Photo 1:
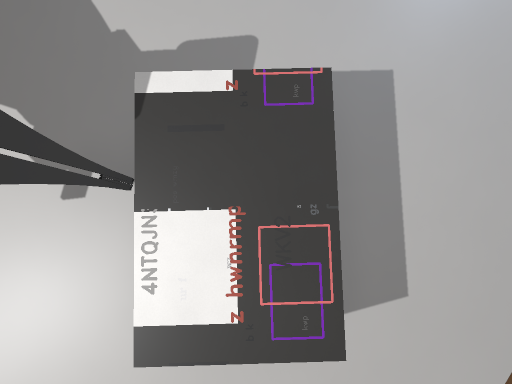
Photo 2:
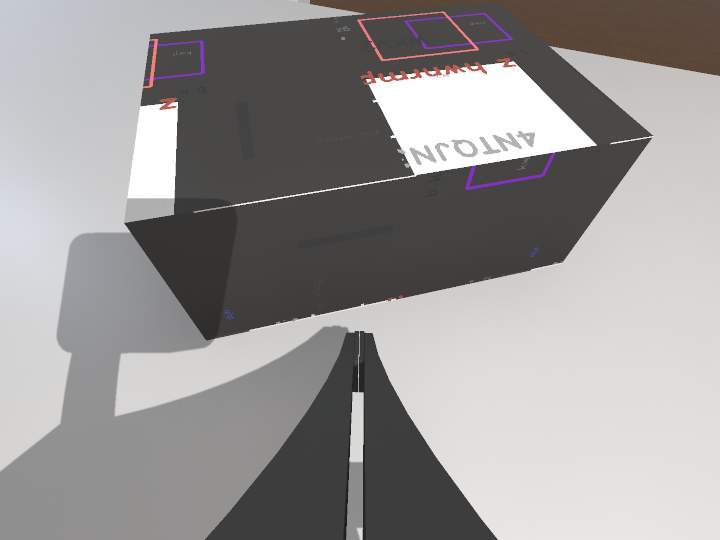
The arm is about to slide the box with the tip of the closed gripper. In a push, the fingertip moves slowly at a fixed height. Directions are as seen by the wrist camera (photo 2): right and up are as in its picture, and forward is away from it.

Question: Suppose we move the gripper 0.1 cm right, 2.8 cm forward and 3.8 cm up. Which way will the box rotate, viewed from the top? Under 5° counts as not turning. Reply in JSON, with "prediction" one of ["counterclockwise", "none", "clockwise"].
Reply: {"prediction": "none"}
